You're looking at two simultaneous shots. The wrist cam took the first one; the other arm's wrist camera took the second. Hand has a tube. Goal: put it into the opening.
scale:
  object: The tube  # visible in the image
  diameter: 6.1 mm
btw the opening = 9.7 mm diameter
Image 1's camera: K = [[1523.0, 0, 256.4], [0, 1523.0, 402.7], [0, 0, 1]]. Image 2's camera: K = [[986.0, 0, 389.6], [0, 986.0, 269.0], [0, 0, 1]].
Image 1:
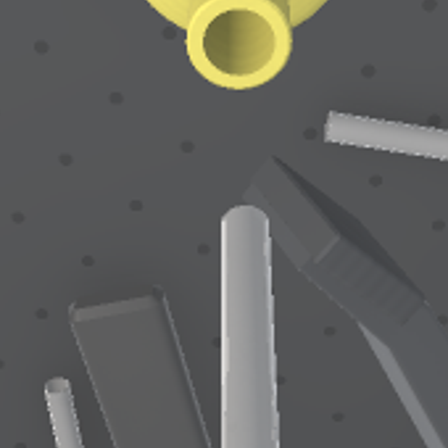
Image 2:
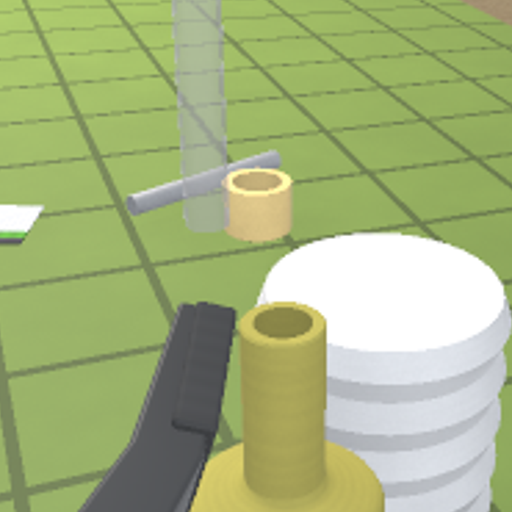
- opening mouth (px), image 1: (239, 42)
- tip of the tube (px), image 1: (245, 225)
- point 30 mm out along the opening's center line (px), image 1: (241, 156)
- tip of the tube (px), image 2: (207, 223)
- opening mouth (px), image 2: (283, 322)
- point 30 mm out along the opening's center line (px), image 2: (281, 147)
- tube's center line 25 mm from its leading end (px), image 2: (198, 47)
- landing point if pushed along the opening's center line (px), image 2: (214, 358)
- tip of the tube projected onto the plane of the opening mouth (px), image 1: (243, 137)
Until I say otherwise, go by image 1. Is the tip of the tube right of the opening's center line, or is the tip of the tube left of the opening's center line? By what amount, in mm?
0 mm
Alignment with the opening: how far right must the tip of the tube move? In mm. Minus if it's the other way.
0
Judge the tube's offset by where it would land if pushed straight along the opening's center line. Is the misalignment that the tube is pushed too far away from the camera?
Yes
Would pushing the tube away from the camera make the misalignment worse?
Yes
